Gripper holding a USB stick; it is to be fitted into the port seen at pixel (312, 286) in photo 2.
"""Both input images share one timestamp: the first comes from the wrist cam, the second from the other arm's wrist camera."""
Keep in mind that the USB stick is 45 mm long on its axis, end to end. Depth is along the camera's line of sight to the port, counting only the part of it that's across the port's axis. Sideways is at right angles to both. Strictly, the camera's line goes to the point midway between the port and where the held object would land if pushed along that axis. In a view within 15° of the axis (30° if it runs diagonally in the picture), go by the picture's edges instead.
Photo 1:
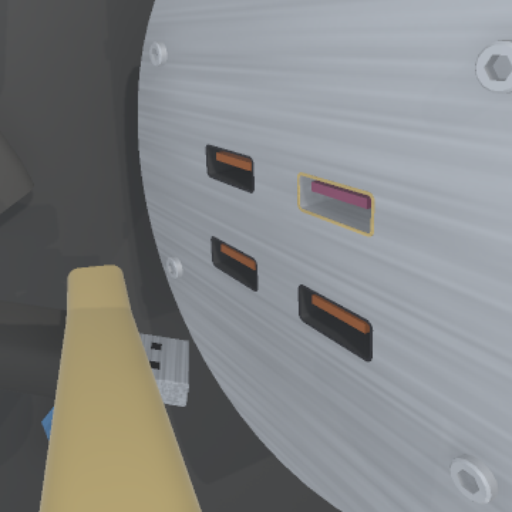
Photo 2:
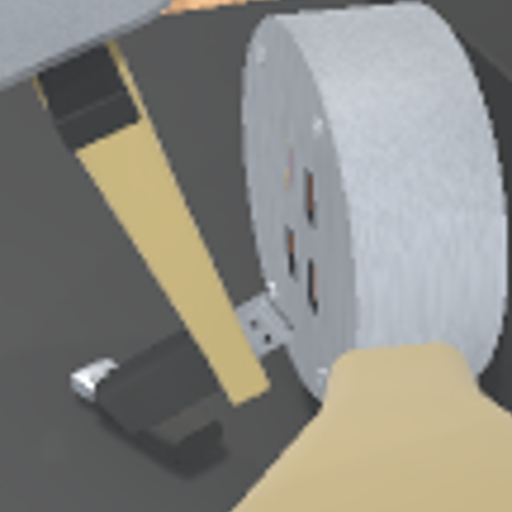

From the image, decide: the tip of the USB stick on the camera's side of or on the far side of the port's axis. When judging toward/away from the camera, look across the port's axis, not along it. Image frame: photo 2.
Camera's side
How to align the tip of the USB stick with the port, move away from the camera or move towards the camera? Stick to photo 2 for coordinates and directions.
Away
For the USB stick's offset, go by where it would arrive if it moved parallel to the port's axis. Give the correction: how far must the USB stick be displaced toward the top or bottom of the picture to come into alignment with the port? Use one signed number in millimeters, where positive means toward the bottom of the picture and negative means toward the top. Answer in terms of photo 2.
-5 mm
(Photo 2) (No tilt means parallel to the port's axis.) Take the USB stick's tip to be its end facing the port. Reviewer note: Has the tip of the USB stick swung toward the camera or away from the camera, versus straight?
The tip has swung 27° toward the camera.
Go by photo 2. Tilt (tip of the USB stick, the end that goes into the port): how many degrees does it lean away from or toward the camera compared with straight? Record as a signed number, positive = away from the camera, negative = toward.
-27°
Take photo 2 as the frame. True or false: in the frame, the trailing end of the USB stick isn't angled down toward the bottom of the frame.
False
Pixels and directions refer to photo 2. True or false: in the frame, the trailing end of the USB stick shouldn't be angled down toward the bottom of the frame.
True
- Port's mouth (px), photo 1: [233, 262]
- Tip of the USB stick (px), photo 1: [187, 372]
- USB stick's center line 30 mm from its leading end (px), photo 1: [13, 344]
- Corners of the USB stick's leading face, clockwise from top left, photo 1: [189, 340], [189, 384], [185, 408], [186, 362]
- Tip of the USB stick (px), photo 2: [280, 314]
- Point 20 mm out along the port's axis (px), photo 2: [231, 300]
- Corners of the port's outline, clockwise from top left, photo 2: [308, 257], [315, 268], [316, 314], [309, 303]
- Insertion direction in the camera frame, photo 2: [0.92, -0.20, 0.34]
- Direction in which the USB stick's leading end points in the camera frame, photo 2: [0.87, -0.47, -0.15]
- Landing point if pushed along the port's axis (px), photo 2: [332, 304]
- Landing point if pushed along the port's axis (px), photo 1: [248, 349]
